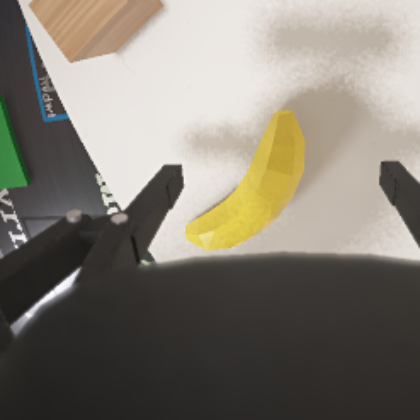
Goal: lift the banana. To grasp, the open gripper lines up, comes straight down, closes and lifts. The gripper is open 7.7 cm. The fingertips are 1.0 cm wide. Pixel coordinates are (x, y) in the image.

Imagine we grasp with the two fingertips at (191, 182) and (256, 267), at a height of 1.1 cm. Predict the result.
It's held firmly, and lifts cleanly.
